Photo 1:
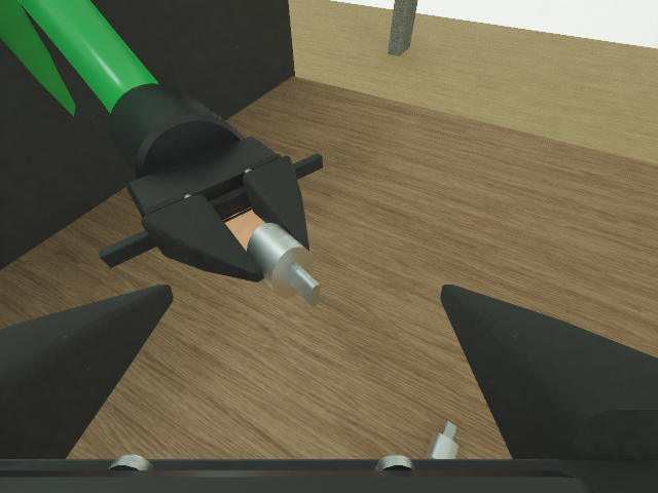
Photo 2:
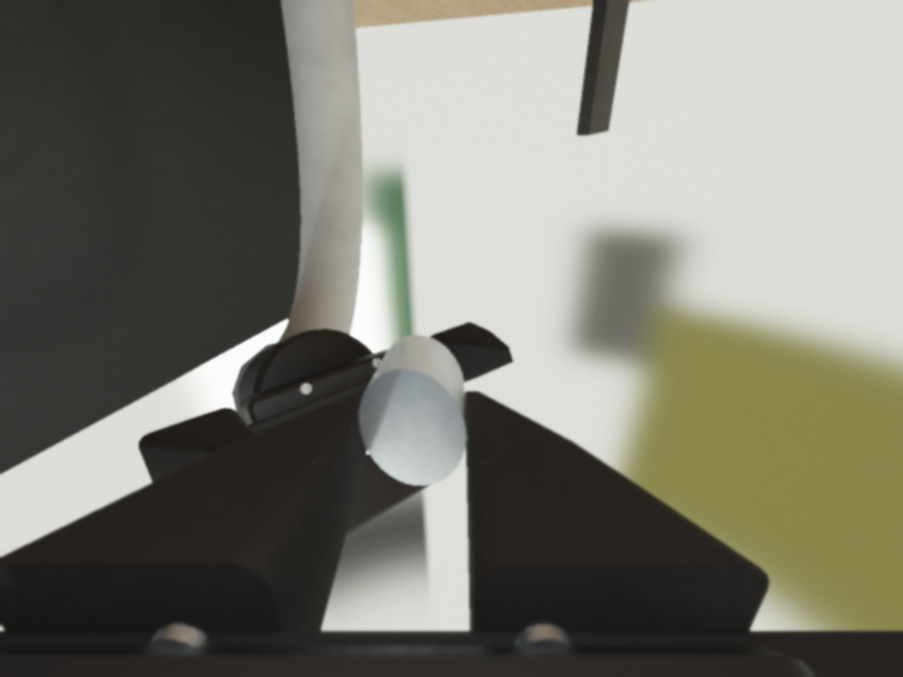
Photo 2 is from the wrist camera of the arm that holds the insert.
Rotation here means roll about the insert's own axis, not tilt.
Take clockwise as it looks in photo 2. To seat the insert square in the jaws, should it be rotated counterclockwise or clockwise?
clockwise
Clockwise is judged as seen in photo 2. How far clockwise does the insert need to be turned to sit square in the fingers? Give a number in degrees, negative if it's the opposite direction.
16
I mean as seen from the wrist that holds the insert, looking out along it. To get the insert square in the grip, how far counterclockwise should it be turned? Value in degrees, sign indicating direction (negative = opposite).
-16
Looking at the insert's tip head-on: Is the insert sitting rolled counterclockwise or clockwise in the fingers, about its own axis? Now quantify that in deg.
clockwise, 16°
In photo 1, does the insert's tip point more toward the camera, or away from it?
toward
